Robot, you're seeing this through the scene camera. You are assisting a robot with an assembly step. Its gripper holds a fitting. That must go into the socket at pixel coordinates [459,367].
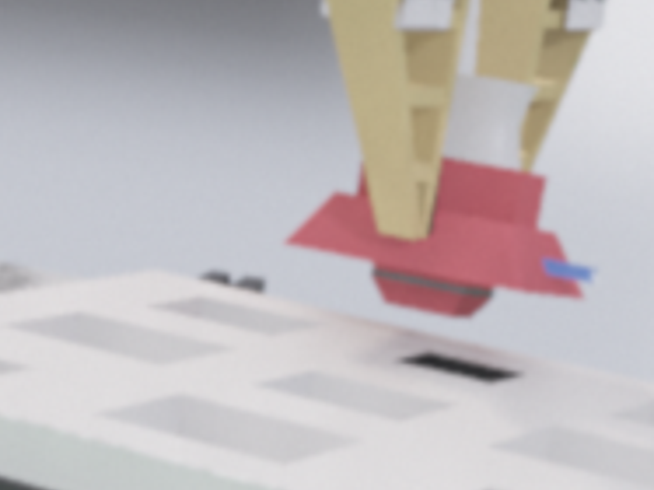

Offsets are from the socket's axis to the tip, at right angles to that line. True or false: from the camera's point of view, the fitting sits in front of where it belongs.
False
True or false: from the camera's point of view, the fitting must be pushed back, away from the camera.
False
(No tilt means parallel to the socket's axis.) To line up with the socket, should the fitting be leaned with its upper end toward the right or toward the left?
Its upper end should be leaned toward the left.
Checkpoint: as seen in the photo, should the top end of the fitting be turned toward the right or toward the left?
left
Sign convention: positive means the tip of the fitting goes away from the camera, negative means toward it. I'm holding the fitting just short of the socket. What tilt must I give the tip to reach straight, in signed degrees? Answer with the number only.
7
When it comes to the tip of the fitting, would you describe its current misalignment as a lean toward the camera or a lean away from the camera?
Toward
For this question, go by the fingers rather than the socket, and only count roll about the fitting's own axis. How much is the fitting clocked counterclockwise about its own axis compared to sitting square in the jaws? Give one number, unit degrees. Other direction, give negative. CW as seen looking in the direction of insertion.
1
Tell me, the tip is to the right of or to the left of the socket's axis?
Left
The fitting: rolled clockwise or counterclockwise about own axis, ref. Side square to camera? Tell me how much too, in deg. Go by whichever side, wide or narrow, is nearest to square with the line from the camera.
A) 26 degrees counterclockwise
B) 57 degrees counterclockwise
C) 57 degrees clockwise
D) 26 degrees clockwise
D
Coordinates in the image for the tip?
(427, 311)
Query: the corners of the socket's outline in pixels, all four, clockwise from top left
(391, 360), (428, 351), (527, 374), (491, 384)
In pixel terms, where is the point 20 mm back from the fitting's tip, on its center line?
(446, 207)
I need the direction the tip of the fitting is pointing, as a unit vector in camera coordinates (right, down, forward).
[-0.18, 0.96, 0.23]
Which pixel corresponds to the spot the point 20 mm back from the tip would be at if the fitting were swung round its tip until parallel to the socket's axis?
(440, 207)
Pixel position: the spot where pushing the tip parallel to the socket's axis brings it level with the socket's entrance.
(423, 344)
